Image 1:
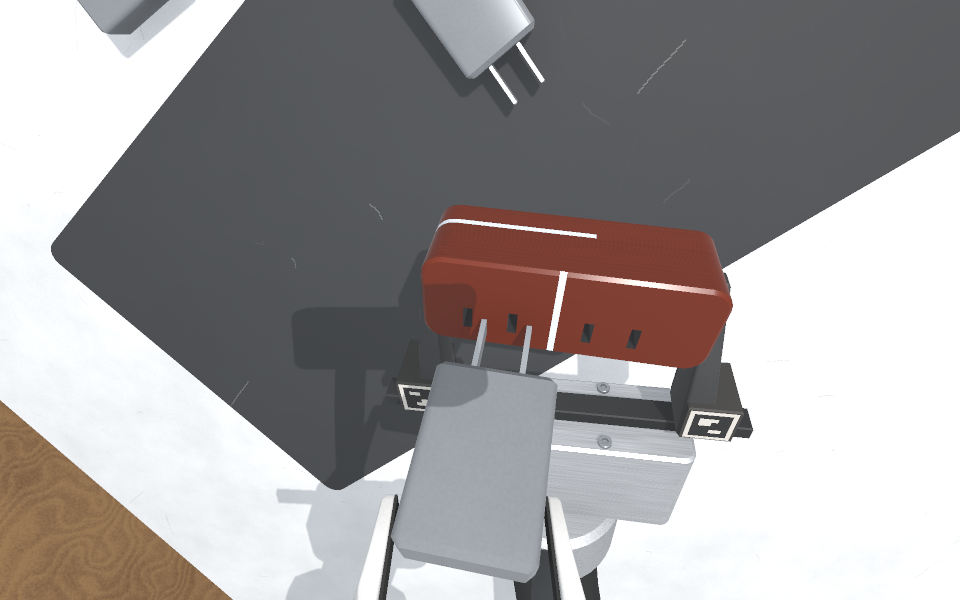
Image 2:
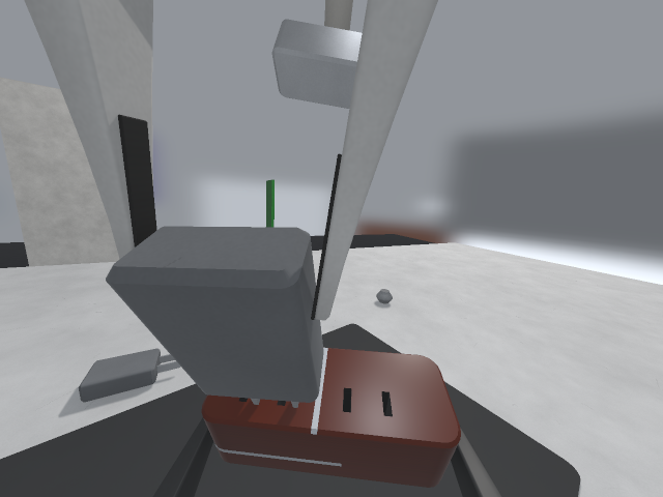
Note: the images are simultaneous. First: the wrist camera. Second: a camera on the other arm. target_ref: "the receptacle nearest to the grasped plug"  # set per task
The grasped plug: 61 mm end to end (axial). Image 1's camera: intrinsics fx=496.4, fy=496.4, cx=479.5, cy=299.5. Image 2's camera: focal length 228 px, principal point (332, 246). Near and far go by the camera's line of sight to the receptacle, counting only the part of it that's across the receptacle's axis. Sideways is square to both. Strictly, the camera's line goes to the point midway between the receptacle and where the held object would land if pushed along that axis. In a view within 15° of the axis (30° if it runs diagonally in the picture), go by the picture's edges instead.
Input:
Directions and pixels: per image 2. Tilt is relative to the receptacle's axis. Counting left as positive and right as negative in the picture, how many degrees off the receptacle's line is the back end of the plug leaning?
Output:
6.0°

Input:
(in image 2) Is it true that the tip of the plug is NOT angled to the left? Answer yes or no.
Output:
yes

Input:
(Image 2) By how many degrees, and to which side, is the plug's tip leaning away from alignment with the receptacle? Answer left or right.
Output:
6.0 degrees, right

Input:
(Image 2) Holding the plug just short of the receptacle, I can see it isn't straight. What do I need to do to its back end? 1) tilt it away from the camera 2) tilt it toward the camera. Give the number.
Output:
1

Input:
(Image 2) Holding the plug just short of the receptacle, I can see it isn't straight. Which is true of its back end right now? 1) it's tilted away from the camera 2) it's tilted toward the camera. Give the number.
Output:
2

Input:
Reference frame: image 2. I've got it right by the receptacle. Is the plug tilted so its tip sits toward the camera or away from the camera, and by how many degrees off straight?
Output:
Tip away from the camera, 8.3°

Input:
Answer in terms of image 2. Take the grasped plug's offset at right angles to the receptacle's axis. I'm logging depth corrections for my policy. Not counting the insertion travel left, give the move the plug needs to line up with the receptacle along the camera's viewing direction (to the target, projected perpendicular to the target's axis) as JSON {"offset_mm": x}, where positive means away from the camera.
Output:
{"offset_mm": 3.5}

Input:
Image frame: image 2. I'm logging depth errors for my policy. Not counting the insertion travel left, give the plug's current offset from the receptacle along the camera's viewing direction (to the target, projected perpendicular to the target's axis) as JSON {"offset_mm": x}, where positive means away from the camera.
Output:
{"offset_mm": -3.5}

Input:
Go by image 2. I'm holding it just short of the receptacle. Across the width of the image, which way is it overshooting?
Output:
To the right.

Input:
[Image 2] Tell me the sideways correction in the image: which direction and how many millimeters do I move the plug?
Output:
Left, 3.8 mm

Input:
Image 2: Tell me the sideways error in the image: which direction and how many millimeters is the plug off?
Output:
Right, 3.8 mm
